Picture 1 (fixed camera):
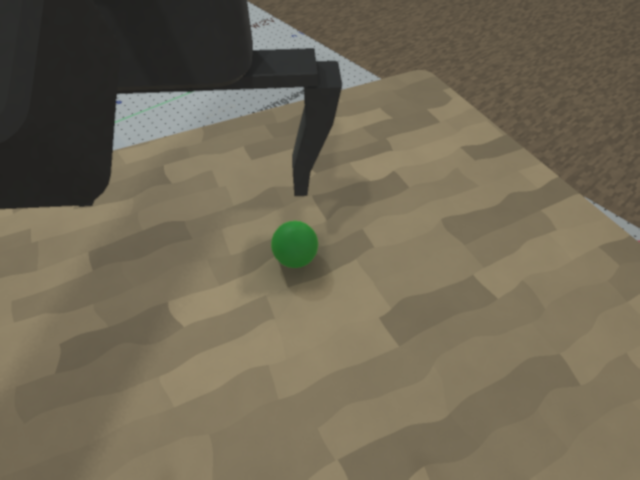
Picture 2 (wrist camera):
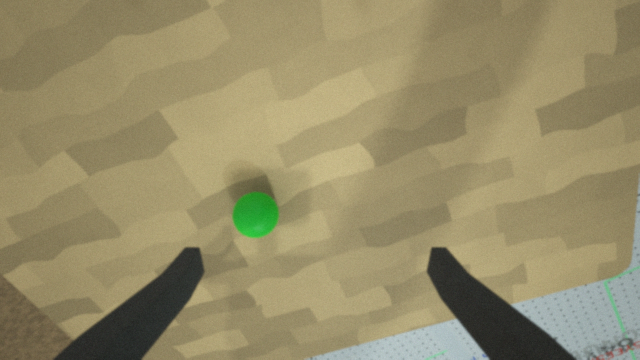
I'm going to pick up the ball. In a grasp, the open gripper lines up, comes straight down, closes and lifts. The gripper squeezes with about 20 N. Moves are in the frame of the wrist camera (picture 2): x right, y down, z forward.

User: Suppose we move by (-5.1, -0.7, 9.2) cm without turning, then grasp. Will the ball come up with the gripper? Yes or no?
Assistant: Yes

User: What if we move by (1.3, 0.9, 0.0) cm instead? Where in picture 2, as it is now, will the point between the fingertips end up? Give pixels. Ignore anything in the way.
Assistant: (344, 279)

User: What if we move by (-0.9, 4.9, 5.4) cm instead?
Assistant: (303, 311)

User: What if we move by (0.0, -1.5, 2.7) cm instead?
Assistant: (316, 219)

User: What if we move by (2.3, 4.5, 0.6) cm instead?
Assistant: (365, 350)
